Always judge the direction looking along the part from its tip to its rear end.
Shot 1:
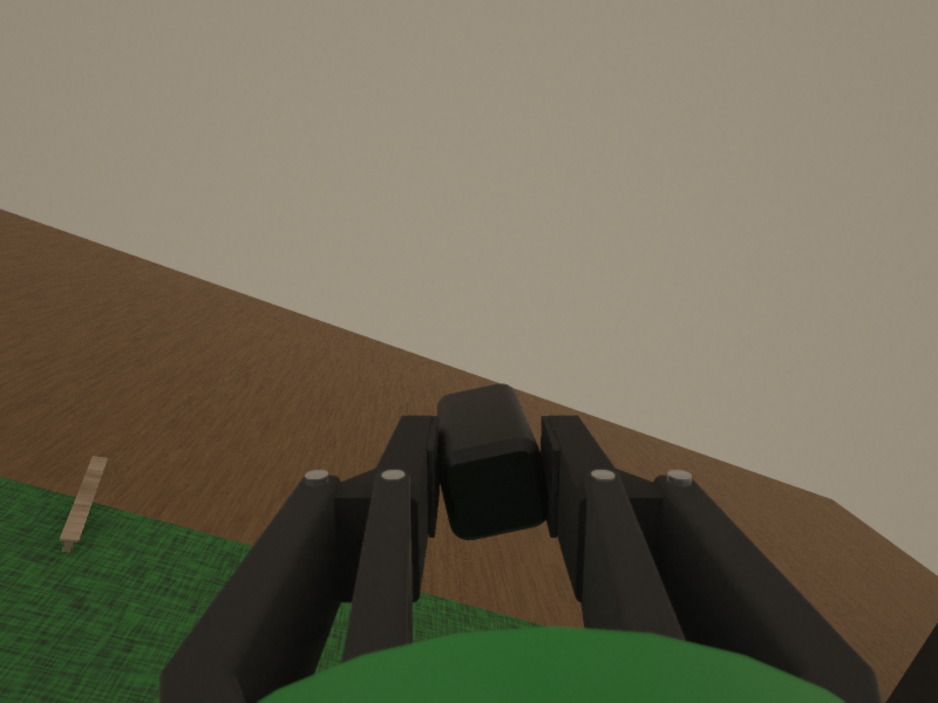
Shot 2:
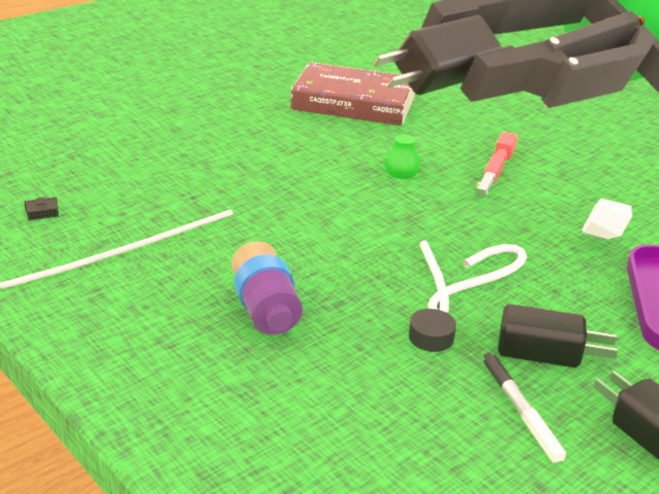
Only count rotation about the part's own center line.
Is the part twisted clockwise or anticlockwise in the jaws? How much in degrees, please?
11 deg clockwise
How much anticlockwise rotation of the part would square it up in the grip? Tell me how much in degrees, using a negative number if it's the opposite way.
11
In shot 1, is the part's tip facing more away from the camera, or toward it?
Away
